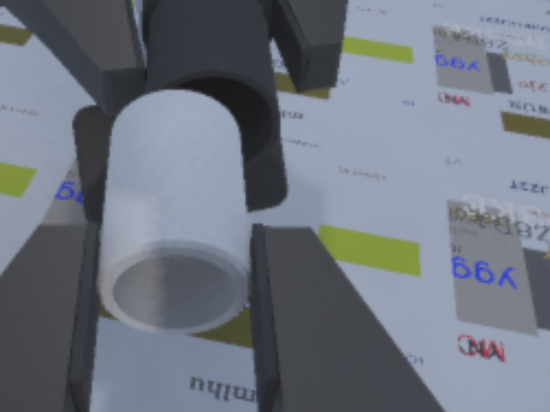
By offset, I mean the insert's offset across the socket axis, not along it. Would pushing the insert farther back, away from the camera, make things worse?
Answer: No
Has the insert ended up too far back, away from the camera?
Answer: No
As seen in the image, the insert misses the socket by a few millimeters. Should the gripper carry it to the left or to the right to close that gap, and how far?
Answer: To the right, 6.1 mm
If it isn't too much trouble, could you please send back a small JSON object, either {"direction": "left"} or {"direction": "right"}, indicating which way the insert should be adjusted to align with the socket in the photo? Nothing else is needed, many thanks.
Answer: {"direction": "right"}
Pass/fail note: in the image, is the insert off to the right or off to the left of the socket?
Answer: Off to the left
